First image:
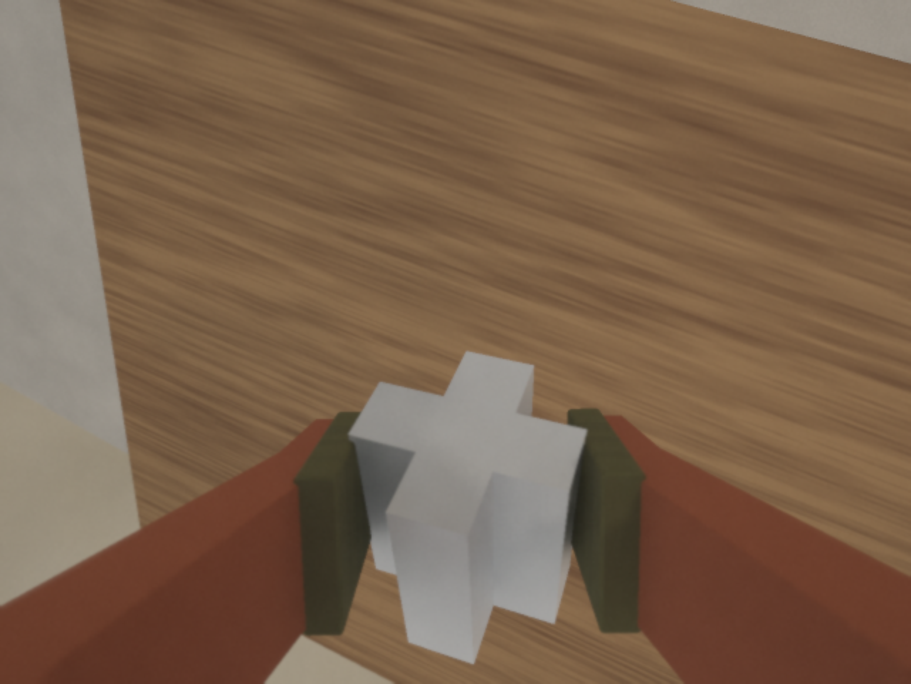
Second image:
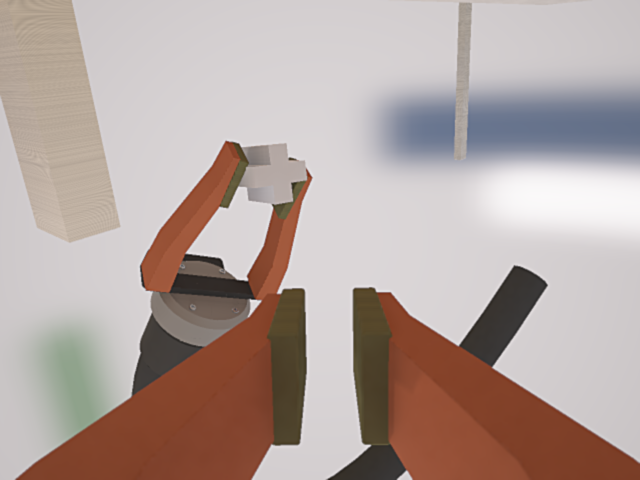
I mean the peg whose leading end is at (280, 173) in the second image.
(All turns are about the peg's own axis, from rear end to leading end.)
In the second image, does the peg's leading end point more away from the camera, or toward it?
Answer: toward
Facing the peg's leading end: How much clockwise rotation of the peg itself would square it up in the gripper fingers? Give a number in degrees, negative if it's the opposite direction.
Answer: 19.4
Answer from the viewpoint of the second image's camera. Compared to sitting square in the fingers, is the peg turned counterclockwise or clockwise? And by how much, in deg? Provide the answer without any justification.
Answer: counterclockwise, 19.4°
